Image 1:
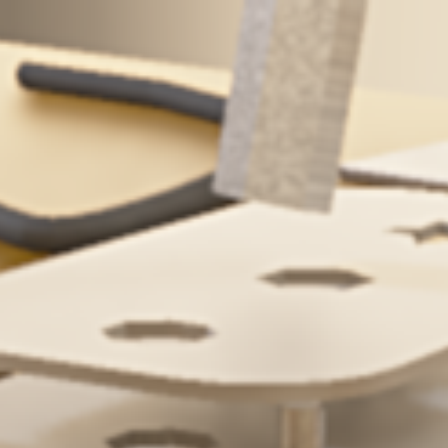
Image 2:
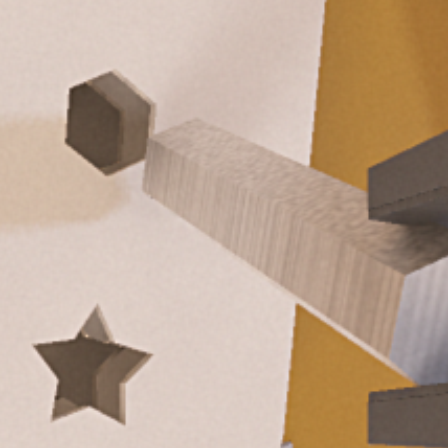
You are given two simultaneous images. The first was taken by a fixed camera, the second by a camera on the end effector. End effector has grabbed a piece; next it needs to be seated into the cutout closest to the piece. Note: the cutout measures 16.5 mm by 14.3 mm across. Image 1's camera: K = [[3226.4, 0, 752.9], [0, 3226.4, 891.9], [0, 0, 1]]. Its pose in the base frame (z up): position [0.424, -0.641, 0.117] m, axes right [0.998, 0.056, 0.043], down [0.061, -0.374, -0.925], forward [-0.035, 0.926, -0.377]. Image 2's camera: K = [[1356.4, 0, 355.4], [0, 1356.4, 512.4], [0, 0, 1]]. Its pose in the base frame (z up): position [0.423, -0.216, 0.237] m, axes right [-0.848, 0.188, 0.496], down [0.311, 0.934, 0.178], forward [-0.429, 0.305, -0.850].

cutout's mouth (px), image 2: (111,123)
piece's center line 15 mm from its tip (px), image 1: (291,91)
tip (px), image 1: (272,203)
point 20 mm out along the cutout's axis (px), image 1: (314,126)
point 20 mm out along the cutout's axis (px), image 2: (159,114)
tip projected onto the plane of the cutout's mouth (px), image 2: (168,172)
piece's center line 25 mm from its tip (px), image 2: (237,198)

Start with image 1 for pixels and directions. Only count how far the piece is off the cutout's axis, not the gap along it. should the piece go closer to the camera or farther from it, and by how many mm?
closer to the camera, 10.3 mm

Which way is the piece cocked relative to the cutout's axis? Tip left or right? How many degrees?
11° left

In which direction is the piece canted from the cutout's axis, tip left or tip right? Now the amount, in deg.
11° left
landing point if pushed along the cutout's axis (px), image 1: (272,262)

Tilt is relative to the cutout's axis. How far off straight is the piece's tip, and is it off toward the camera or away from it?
7°, toward the camera

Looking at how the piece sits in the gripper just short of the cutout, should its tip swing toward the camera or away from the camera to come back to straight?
Its tip should swing 7° away from the camera.

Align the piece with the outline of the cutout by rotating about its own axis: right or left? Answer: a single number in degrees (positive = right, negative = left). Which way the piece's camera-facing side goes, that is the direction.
0

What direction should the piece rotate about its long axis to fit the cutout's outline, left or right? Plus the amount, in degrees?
0°
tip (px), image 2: (188,170)
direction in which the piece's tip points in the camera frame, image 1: [-0.21, 0.95, 0.23]
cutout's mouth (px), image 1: (315,279)
